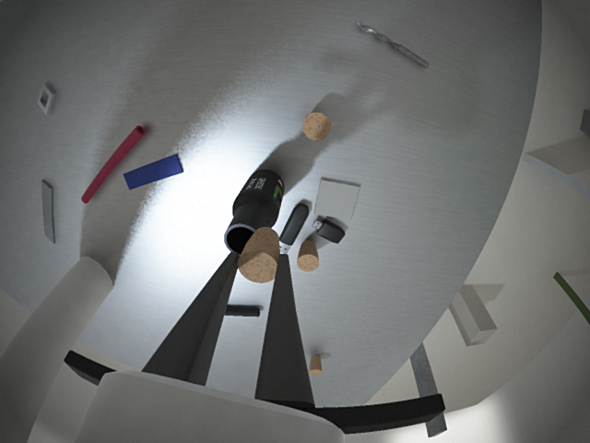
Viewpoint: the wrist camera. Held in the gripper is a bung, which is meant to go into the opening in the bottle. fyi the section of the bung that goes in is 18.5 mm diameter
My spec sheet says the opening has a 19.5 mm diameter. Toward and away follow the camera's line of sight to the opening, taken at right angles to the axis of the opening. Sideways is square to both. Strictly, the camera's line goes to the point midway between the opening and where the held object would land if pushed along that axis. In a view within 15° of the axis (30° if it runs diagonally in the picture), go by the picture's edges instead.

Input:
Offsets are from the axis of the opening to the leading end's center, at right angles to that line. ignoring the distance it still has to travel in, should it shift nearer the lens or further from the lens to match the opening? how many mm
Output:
further from the lens, 7.6 mm

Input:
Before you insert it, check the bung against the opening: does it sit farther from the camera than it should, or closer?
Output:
Closer

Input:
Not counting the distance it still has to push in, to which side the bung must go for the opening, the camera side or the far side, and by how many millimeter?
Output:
To the far side, 7.6 mm.

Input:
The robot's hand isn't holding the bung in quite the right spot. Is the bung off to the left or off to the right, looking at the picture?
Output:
It's off to the right.

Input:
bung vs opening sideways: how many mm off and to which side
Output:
12.0 mm, right

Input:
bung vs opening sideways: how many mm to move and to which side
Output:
12.0 mm, left
